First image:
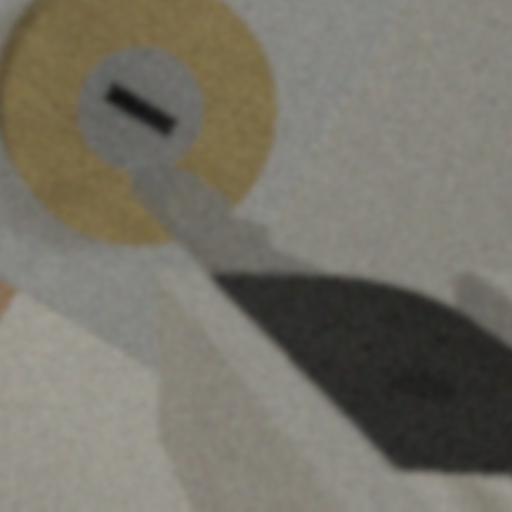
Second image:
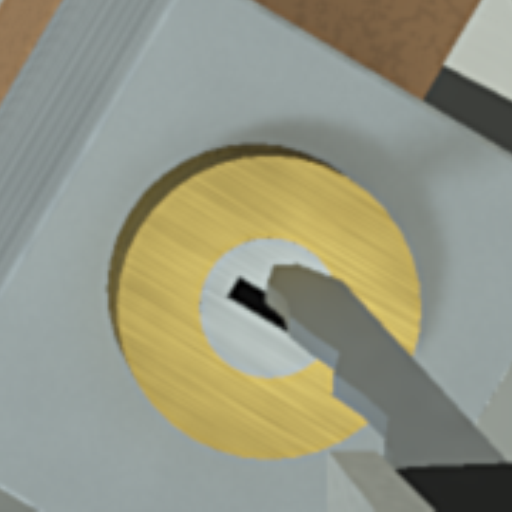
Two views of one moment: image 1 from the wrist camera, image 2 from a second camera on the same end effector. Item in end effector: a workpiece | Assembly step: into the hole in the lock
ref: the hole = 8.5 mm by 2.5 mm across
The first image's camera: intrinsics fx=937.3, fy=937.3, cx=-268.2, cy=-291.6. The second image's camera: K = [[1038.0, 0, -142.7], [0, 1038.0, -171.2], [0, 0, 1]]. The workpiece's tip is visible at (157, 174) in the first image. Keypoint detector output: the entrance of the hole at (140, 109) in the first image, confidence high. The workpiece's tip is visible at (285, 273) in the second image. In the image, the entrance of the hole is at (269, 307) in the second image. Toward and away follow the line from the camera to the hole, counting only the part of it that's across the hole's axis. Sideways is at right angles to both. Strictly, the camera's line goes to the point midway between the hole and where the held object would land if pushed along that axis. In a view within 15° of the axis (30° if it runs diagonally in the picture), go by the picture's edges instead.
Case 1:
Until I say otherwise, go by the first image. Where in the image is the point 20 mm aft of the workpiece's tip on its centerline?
(248, 256)
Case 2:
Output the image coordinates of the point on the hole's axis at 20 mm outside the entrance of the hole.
(237, 204)
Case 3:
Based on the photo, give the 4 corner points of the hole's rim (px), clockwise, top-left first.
(112, 80), (179, 119), (167, 138), (101, 99)
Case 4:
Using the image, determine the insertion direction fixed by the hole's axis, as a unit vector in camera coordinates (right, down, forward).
[0.00, 0.00, 1.00]
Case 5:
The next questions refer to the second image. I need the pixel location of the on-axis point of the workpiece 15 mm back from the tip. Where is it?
(370, 375)
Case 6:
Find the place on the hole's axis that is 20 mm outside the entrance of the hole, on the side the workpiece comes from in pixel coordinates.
(366, 421)
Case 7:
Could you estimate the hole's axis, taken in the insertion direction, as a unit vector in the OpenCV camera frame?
[0.00, 0.00, 1.00]
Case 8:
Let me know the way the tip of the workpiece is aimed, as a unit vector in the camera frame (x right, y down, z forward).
[-0.06, -0.14, 0.99]
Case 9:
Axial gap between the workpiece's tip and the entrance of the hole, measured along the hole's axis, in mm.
4.0 mm
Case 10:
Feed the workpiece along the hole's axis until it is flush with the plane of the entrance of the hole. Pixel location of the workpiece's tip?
(268, 256)
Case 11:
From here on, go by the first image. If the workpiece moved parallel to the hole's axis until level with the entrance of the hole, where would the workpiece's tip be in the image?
(140, 156)
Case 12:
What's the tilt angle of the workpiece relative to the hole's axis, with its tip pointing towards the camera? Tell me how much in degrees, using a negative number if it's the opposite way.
-8
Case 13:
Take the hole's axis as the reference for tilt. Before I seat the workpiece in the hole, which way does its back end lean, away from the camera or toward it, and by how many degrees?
Toward the camera, by 8 degrees.
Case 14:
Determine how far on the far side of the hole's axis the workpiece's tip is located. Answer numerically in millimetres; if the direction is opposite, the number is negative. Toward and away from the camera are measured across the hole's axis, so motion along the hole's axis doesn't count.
3.8
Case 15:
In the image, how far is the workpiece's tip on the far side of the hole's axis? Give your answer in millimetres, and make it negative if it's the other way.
3.8
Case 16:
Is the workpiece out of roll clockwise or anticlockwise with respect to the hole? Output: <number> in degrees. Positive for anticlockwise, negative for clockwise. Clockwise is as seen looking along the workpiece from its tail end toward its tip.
31
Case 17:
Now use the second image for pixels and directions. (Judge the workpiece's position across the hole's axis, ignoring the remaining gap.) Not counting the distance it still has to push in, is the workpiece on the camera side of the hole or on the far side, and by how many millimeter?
On the camera side, 3.9 mm.
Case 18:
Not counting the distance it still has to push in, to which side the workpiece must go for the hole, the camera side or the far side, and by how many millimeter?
To the far side, 3.9 mm.
